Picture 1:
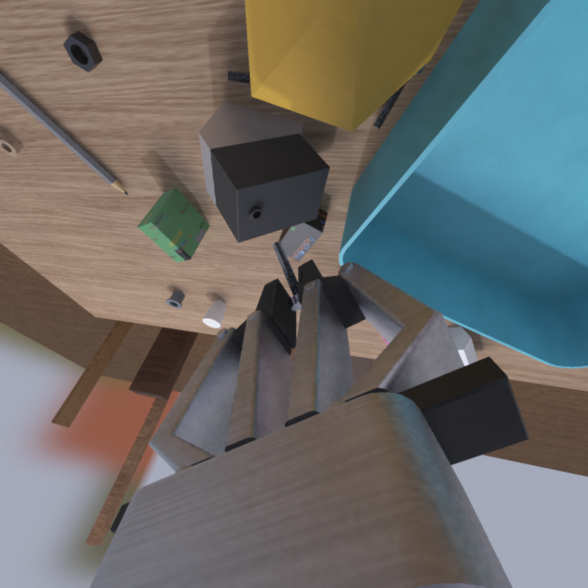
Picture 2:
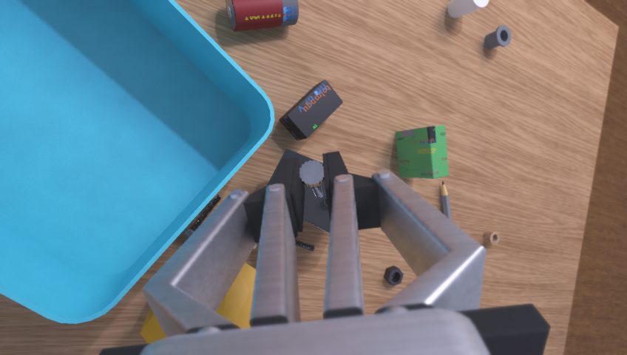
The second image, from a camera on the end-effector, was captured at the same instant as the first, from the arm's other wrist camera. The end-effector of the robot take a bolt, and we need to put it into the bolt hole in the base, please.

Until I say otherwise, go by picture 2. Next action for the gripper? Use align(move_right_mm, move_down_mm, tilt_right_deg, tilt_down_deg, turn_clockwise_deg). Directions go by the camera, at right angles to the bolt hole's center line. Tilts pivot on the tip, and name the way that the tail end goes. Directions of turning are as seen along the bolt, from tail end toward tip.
align(0.1, -1.5, -10, 2, 0)

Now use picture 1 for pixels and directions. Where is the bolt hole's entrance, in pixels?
[257, 214]

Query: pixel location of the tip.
[276, 244]

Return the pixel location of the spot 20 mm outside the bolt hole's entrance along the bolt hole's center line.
[273, 239]

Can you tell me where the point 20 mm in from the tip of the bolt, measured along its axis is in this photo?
[290, 276]

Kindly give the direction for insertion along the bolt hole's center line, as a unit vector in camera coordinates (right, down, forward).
[-0.49, -0.77, 0.41]

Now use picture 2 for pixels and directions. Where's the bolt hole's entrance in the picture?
[329, 201]

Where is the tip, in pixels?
[319, 194]

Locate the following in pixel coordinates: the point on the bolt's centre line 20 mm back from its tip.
[315, 183]

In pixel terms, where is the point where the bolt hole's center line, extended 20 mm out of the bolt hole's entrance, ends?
[321, 193]

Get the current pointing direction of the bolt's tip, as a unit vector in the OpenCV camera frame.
[0.11, 0.33, 0.94]

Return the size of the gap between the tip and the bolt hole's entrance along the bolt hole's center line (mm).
24

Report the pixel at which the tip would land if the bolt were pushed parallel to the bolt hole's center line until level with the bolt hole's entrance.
[328, 203]

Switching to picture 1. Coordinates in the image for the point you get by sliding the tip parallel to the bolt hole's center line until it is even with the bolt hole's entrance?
[256, 213]
